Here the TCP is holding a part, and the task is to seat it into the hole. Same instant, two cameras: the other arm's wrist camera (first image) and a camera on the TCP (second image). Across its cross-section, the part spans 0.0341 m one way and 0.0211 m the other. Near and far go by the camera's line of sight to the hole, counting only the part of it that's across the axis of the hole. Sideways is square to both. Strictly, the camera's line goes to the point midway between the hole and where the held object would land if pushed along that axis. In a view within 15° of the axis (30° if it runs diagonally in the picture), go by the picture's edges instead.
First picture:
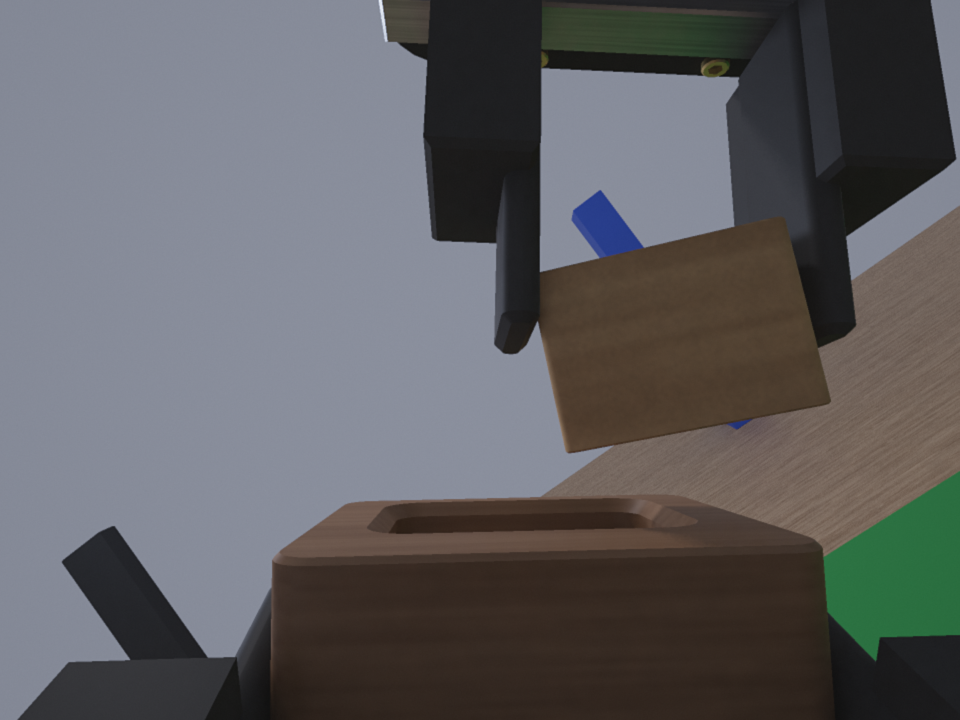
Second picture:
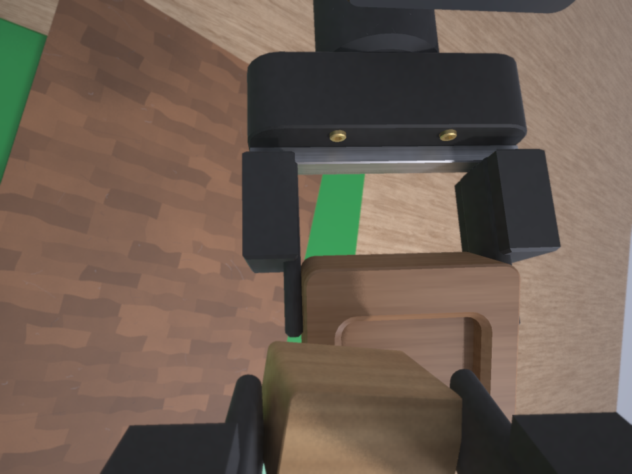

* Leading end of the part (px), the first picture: [682, 426]
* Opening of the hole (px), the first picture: [524, 512]
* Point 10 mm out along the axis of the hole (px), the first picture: [522, 443]
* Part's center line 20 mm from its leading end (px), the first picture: [651, 293]
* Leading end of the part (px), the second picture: [333, 389]
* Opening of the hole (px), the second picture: [414, 368]
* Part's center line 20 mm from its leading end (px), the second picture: [365, 438]
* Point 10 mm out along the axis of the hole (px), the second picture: [427, 385]
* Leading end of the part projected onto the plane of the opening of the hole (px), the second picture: [328, 367]
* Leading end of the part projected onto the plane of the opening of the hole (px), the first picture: [687, 510]
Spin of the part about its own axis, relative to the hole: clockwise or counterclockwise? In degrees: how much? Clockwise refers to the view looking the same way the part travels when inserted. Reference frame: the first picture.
Clockwise, 11 degrees
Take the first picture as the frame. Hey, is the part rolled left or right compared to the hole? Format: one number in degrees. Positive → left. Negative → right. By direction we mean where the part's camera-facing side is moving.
11
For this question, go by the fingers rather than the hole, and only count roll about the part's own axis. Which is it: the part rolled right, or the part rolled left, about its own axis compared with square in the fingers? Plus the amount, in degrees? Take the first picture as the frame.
Left, 11 degrees
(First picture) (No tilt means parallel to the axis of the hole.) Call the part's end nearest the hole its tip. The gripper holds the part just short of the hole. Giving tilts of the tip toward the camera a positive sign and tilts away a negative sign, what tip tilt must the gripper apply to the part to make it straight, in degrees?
+3°
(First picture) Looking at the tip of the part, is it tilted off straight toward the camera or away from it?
Away
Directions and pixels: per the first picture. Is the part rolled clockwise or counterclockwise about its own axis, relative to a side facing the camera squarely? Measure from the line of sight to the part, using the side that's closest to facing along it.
Counterclockwise
